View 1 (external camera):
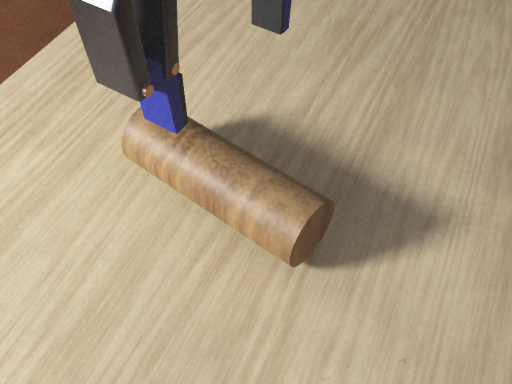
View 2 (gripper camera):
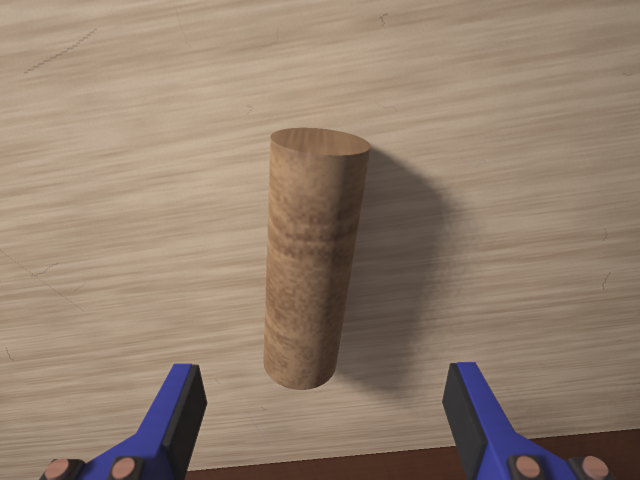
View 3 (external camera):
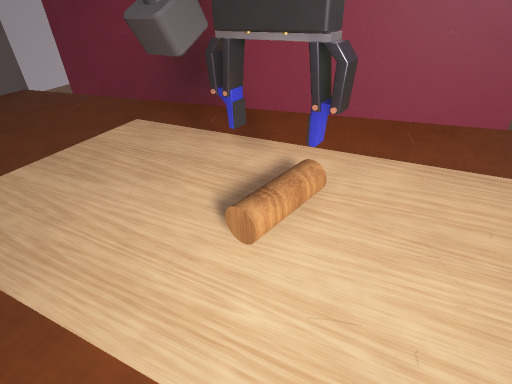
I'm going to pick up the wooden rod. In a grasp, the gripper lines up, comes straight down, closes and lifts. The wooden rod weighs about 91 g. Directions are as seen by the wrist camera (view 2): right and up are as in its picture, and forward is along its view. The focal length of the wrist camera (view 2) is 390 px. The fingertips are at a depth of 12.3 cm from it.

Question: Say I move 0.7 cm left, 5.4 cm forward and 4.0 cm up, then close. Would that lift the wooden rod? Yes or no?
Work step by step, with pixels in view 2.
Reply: Open fingertips: [222, 251] and [390, 250]
Their height above the table: 2.3 cm
Way in: clear.
The fingers overlap it by 1.7 cm from their tips.
Width at the pads: 4.0 cm
Once gripped, the pads press on it about 10° from head-on.
Weight: about 91 g
Center of mass: [308, 267], 1.1 cm horizontally from the middle of where it's gripped
The pads can hold that.
Answer: Yes

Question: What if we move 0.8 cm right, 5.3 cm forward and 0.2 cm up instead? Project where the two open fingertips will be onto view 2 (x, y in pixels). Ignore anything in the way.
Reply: [255, 335] and [424, 334]

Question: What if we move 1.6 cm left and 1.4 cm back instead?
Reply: [131, 402] and [404, 401]

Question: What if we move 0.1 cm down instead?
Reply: [203, 385] and [445, 384]

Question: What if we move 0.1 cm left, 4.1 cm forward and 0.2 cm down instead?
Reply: [230, 353] and [411, 352]

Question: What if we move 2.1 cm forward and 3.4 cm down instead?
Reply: [220, 455] and [426, 454]

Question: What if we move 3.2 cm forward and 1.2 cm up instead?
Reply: [227, 325] and [419, 323]

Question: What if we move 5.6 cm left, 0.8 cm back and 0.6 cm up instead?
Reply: [6, 372] and [263, 371]
